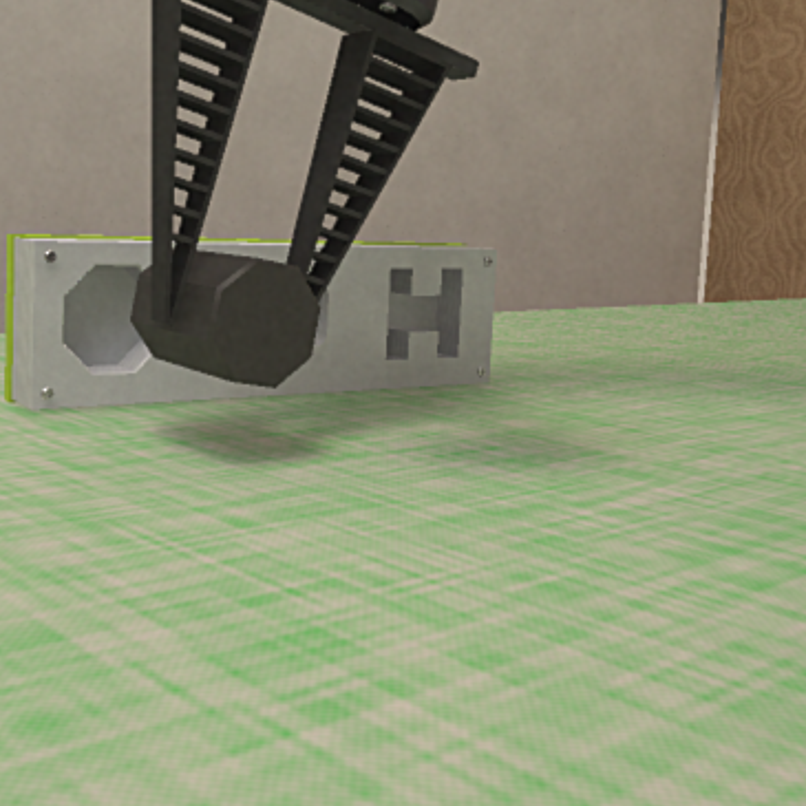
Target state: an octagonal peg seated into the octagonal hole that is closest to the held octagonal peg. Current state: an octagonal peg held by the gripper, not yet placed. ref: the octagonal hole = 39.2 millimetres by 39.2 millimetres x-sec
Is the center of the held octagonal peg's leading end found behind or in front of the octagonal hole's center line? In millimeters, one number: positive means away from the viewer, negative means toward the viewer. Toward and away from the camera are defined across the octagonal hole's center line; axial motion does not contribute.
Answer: -2.3
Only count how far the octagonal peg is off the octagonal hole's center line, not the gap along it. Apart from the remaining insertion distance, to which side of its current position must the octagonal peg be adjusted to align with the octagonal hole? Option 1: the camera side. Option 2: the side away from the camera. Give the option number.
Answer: 2
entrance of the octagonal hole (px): [115, 319]
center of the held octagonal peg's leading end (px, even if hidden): [182, 305]
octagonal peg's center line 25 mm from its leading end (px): [219, 313]
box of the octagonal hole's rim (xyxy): [64, 265, 164, 372]
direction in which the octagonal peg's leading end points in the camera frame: [-0.53, -0.11, 0.84]
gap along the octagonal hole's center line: 54.9 mm
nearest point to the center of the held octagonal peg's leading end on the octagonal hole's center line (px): [181, 337]
